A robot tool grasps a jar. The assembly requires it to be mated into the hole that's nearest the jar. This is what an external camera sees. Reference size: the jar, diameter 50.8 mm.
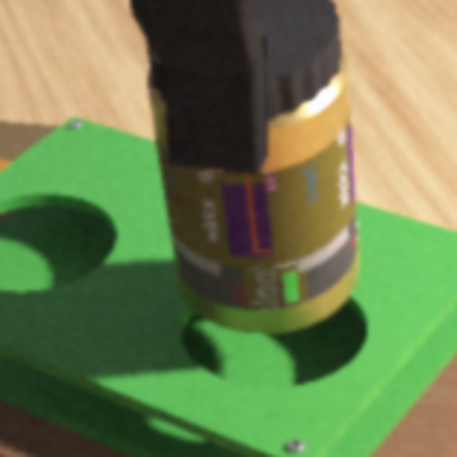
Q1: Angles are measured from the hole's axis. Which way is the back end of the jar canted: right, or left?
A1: It's canted left.
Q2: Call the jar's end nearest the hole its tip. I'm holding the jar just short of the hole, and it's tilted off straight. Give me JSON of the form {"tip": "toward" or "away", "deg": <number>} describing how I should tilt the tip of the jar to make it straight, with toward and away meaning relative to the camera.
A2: {"tip": "toward", "deg": 8}
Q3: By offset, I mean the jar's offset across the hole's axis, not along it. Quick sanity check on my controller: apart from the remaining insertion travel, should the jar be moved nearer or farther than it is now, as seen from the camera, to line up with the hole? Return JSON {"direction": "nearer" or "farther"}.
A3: {"direction": "nearer"}
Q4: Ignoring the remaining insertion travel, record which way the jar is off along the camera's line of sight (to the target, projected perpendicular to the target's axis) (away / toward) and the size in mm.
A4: Away, 8.2 mm
